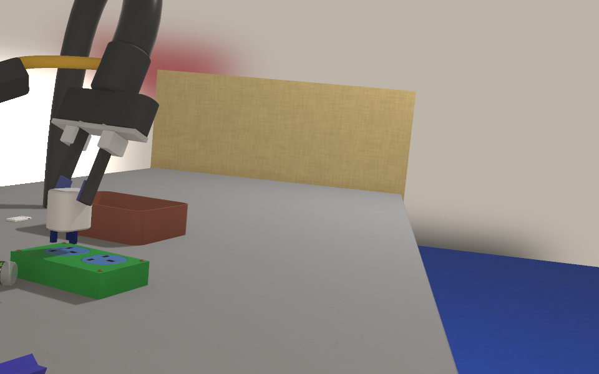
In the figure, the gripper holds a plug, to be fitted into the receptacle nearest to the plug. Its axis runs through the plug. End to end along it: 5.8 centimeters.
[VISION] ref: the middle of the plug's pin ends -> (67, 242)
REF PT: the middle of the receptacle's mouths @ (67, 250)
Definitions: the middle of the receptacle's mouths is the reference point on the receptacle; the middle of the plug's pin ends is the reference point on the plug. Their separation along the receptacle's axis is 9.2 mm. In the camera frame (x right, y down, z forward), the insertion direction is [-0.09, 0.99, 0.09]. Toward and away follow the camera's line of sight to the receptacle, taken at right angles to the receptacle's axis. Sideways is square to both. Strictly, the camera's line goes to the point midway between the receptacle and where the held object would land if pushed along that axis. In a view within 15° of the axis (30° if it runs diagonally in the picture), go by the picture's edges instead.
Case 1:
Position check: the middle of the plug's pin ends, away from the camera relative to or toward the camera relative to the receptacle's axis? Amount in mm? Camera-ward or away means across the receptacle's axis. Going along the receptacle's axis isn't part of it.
Hard to tell from this view: somewhere between 13.0 mm toward and 7.0 mm away. I'd look again from closer, or from another side.
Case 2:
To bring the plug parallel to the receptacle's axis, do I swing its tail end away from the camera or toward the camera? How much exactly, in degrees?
0 deg
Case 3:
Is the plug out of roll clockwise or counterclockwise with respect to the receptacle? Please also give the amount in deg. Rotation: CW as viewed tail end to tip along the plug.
0 deg
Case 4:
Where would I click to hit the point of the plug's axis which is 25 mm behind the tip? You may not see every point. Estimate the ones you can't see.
(69, 219)
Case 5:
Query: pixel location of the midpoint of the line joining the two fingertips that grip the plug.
(70, 200)
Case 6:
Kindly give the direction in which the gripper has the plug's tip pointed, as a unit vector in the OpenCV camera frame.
[-0.10, 0.99, 0.09]
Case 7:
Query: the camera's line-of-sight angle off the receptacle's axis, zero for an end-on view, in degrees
77 deg
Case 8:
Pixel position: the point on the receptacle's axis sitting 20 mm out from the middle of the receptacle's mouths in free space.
(68, 232)
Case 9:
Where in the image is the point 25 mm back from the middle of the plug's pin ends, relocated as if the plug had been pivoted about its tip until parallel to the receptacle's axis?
(69, 219)
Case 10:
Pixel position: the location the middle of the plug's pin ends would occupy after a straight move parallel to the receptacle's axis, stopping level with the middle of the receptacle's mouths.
(67, 250)
